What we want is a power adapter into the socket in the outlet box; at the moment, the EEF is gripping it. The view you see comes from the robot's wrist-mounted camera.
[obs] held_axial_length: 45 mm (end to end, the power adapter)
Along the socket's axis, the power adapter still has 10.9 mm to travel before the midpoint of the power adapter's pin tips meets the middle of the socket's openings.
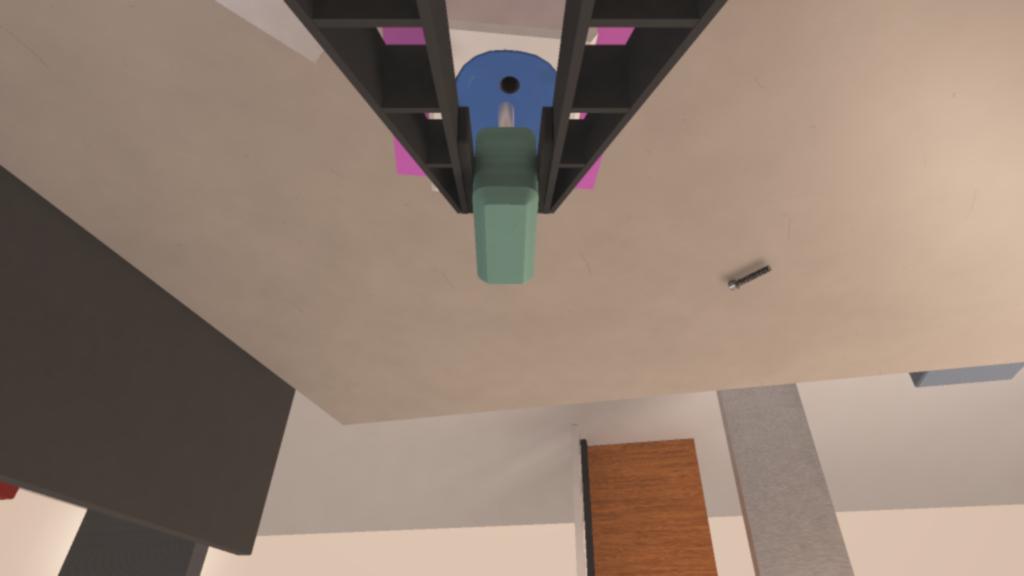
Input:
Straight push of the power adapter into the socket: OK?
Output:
No. Turn the power adapter 5° clockwise, as seen from its tail end. Then guide it straight in.
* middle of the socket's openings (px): (506, 111)
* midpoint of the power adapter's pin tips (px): (506, 134)
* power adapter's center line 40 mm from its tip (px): (505, 234)
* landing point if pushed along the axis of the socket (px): (506, 112)
